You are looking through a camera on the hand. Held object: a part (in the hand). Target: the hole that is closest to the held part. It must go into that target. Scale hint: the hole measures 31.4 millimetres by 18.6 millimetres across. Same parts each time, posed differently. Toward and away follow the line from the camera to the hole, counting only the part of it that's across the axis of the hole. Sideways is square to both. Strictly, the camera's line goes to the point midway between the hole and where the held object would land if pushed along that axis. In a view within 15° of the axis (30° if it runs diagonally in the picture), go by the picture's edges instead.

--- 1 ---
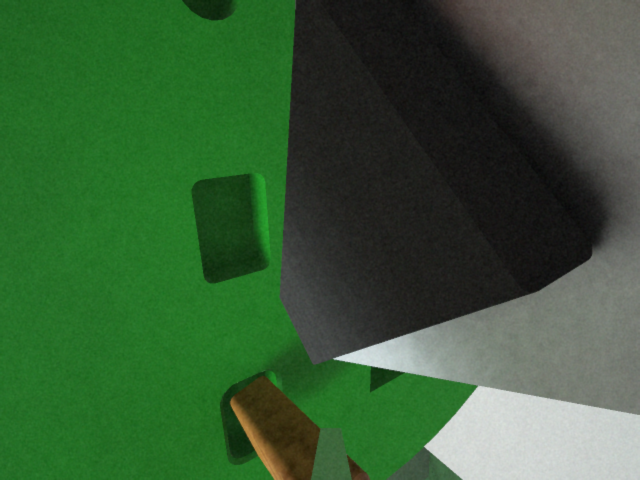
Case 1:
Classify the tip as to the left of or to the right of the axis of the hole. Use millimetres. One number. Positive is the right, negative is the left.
2.1
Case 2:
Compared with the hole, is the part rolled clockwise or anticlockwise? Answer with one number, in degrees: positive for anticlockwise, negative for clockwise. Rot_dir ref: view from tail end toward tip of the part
14
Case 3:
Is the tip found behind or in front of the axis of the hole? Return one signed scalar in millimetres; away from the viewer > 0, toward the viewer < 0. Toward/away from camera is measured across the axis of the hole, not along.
-3.0
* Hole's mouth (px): (255, 417)
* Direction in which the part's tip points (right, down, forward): [-0.53, -0.08, 0.84]
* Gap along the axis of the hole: 4.0 mm

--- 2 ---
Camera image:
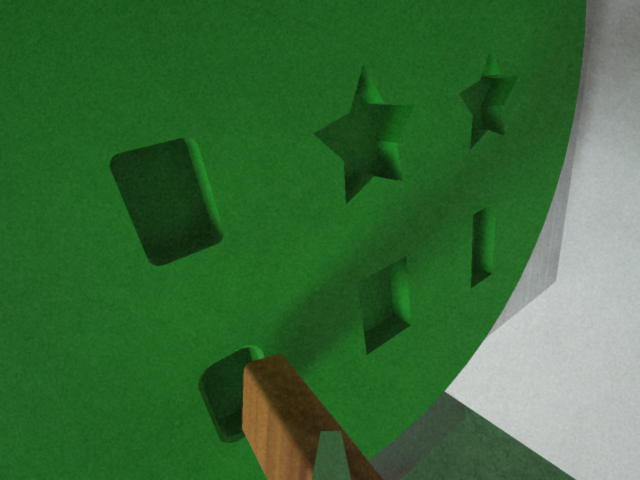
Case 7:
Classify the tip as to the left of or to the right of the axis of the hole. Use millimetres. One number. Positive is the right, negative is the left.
5.8
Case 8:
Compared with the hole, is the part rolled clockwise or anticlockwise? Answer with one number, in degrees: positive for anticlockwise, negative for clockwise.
-16
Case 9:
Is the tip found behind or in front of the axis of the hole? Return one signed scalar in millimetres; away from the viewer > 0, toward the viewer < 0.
-0.4
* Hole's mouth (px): (241, 395)
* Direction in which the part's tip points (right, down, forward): [-0.53, -0.30, 0.80]
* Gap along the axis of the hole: 4.7 mm

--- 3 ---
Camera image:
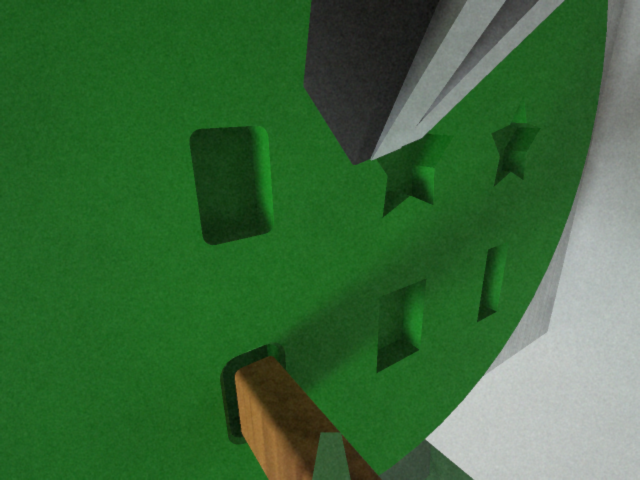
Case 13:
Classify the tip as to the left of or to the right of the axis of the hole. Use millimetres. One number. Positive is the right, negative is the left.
0.0
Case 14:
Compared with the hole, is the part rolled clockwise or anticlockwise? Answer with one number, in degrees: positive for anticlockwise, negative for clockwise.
0
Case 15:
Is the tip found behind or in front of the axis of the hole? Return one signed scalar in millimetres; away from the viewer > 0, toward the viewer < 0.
0.0
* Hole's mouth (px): (257, 394)
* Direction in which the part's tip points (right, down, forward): [-0.56, -0.28, 0.78]
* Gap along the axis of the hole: 0.1 mm

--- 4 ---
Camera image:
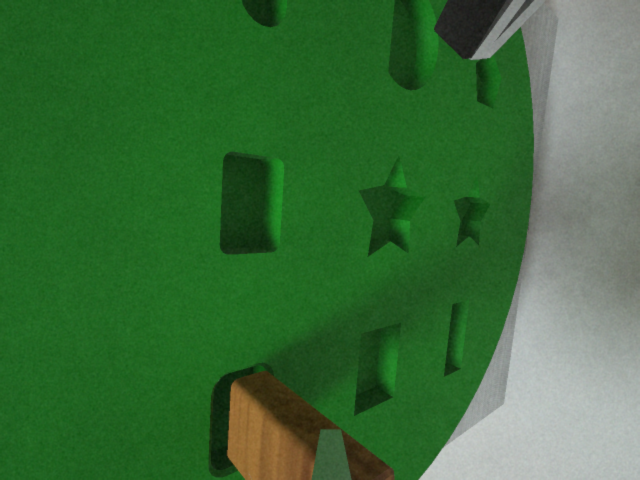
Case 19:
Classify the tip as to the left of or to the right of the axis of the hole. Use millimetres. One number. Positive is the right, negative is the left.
2.2
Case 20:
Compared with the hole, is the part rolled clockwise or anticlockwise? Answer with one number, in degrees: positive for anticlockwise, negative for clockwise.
0
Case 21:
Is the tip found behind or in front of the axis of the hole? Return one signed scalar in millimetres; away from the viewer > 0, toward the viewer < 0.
-0.5
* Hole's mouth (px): (242, 419)
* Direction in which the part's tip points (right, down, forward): [-0.65, -0.15, 0.75]
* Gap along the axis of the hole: 0.3 mm

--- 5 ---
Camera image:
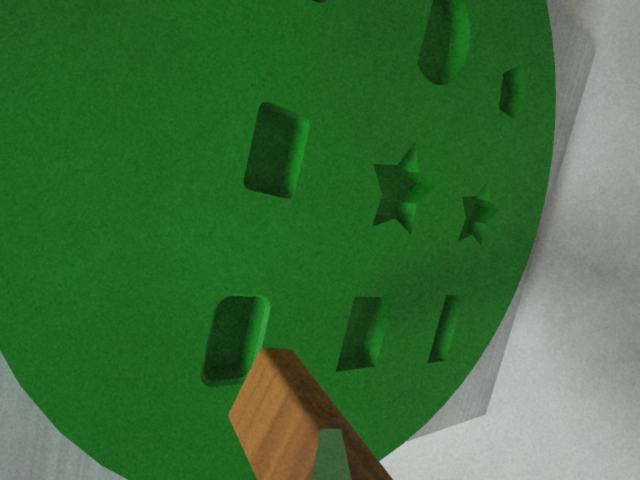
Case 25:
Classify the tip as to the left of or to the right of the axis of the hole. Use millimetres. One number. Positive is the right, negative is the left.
-3.0
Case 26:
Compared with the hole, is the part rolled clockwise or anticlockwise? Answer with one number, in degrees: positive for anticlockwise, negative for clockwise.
-8
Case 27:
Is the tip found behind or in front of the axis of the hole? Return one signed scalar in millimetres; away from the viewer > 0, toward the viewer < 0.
3.8
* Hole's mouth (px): (236, 340)
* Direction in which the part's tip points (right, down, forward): [-0.53, -0.39, 0.75]
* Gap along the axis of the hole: 19.3 mm

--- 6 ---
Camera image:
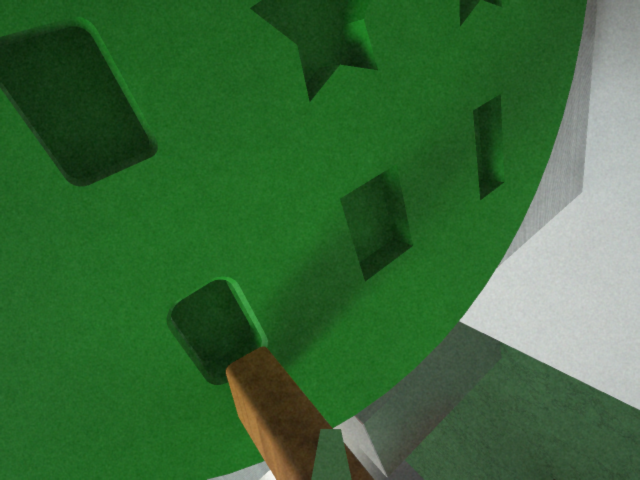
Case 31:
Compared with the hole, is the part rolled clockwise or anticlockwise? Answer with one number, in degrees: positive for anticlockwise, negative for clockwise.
-11
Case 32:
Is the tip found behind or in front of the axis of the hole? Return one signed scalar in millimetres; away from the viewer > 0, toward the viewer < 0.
17.8
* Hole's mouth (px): (222, 333)
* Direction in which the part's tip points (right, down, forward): [-0.60, -0.40, 0.69]
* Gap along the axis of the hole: 5.0 mm

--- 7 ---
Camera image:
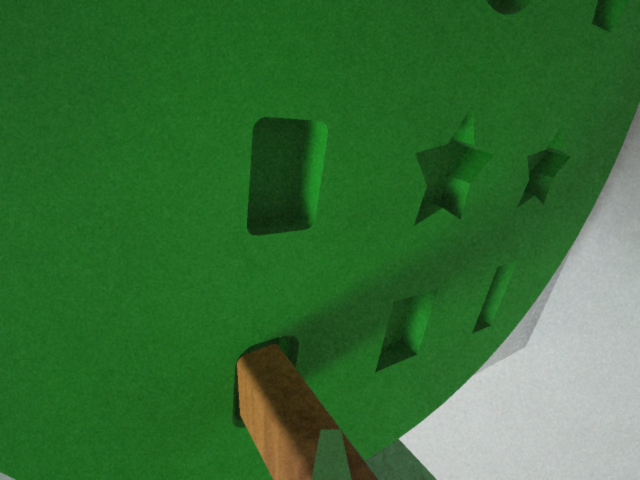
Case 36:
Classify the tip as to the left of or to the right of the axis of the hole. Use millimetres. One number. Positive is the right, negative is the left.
-1.5
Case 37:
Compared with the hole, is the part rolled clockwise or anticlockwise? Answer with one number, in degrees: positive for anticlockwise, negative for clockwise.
6
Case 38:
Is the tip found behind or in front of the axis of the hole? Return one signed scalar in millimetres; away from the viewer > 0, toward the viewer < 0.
-3.8
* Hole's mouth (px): (265, 382)
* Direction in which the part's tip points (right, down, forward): [-0.55, -0.41, 0.73]
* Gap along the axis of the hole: 0.2 mm
